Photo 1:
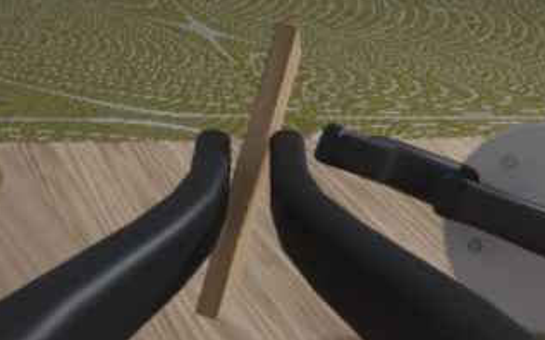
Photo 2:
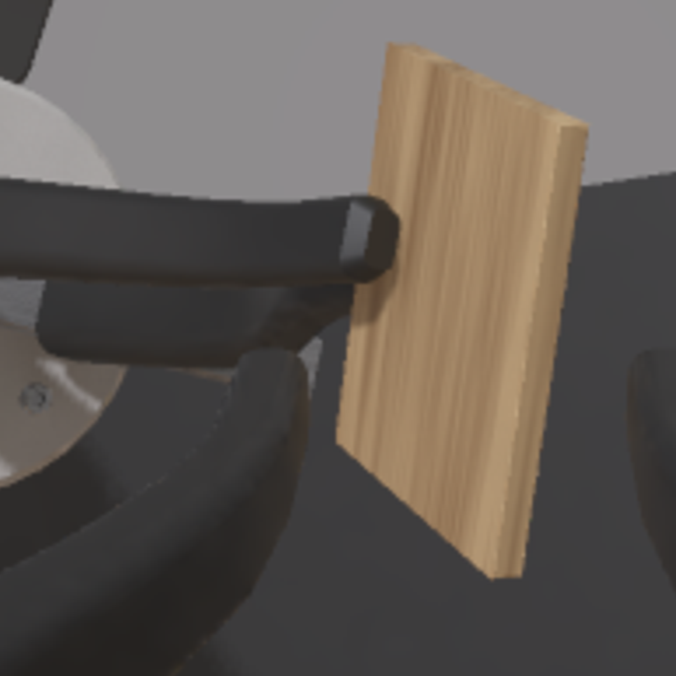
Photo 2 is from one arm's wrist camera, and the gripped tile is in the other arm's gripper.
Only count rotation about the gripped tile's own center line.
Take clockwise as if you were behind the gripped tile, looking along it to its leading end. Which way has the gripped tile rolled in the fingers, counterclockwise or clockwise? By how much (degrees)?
Clockwise, 16 deg
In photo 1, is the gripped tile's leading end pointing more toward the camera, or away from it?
Away
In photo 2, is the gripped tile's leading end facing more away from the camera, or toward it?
Toward
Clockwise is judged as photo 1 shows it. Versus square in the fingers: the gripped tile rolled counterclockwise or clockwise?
Clockwise
